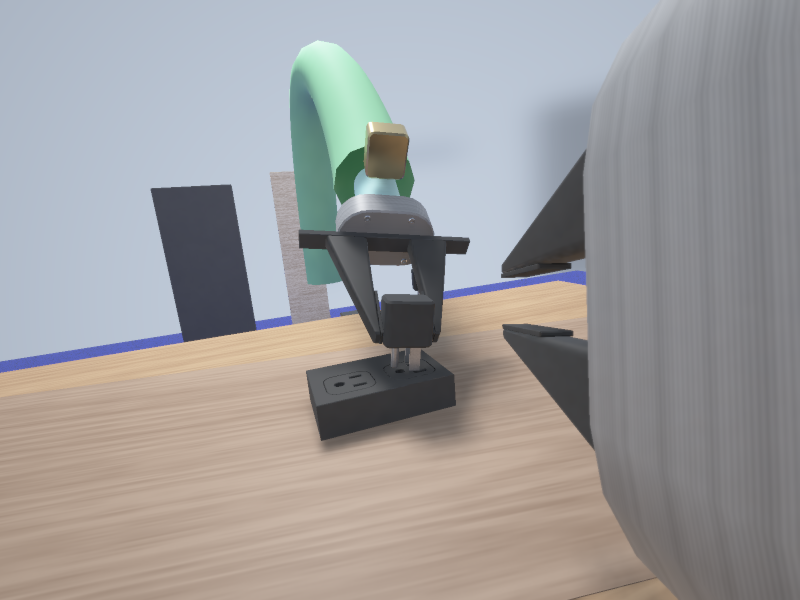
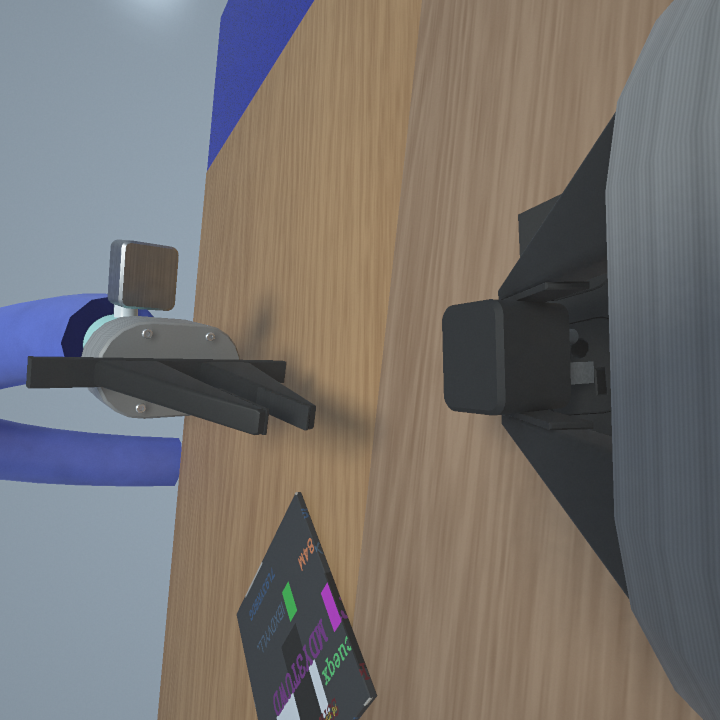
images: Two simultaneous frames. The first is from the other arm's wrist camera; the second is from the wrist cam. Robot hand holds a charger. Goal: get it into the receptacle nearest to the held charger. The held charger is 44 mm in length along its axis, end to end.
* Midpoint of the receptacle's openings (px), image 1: (408, 369)
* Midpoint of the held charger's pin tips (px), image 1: (403, 366)
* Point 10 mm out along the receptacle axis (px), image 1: (407, 353)
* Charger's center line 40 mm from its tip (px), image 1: (407, 303)
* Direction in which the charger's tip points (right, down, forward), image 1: [-0.05, 0.98, 0.21]
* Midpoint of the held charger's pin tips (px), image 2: (573, 355)
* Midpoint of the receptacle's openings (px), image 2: (580, 367)
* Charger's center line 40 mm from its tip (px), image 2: (478, 357)
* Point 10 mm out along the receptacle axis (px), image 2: (560, 363)
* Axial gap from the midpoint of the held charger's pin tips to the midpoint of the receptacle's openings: 2.4 mm
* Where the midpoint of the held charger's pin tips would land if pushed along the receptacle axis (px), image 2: (577, 356)
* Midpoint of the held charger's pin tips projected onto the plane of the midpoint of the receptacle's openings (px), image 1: (403, 370)
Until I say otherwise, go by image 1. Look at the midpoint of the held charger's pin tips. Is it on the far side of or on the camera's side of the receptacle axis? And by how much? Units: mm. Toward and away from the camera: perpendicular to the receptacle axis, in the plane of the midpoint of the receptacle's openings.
Camera's side, 1.6 mm
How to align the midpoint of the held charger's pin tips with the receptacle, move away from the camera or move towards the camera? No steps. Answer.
Away
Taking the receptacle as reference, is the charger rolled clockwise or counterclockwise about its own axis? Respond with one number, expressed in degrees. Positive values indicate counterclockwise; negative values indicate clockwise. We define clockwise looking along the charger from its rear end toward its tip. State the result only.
-8
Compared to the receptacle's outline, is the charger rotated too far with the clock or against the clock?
with
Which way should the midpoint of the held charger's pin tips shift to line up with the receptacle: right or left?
Right
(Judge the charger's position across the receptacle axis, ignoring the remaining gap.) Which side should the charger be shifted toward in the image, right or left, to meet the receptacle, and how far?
Right, 3.1 mm
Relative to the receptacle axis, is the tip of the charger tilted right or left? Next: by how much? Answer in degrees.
Left, 8 degrees
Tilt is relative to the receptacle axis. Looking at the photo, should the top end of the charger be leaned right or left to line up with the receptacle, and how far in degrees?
Left, 8°
